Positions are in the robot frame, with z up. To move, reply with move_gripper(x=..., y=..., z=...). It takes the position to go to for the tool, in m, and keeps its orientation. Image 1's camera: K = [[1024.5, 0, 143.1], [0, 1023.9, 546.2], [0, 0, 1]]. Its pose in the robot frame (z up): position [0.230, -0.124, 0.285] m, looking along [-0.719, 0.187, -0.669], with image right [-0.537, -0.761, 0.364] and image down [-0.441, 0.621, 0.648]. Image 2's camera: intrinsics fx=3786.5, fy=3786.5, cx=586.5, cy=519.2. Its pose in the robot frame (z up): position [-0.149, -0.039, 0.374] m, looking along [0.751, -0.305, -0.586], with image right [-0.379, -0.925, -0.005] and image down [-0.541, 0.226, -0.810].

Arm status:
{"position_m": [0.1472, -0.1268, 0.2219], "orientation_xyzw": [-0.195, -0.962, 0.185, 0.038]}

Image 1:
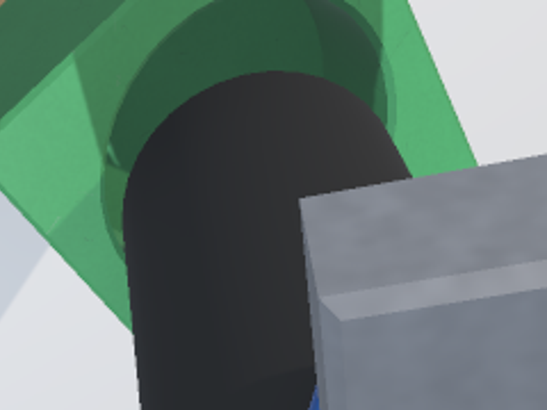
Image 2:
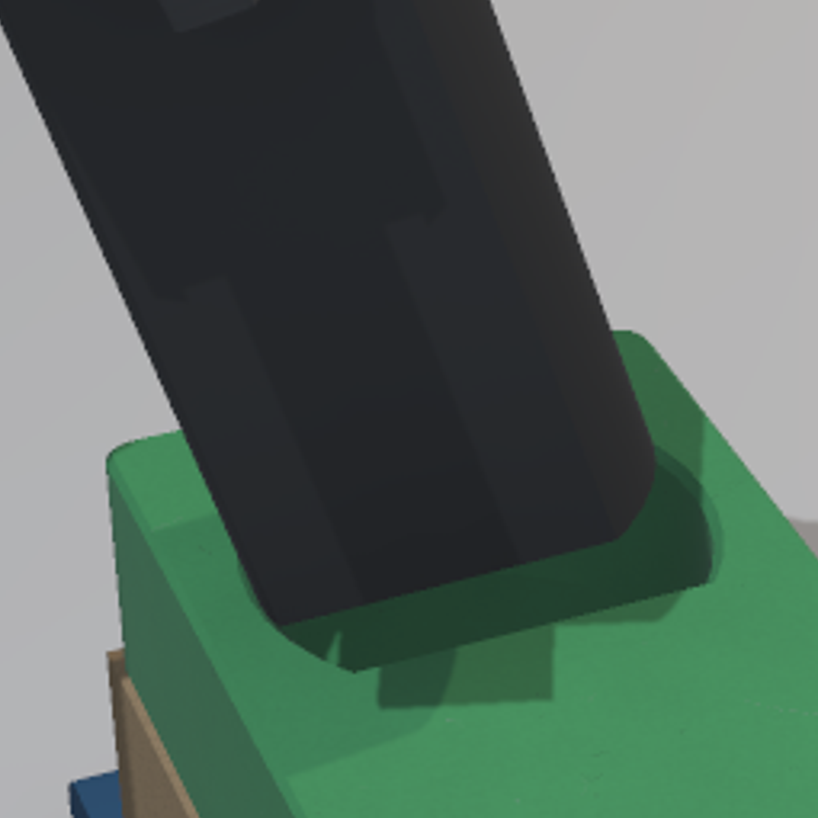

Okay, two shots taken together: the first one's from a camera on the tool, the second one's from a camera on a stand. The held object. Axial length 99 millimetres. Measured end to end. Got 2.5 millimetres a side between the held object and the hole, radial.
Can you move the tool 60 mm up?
move_gripper(x=0.1472, y=-0.1268, z=0.2819)
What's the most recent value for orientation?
[-0.195, -0.962, 0.185, 0.038]
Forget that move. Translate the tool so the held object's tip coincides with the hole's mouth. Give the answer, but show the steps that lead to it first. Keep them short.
Now at [0.1472, -0.1268, 0.2219]
Move by [0.0035, -0.0040, -0.0065]
x: 0.1472 + 0.0035 = 0.1507
y: -0.1268 - 0.0040 = -0.1308
z: 0.2219 - 0.0065 = 0.2154
Answer: move_gripper(x=0.1507, y=-0.1308, z=0.2154)
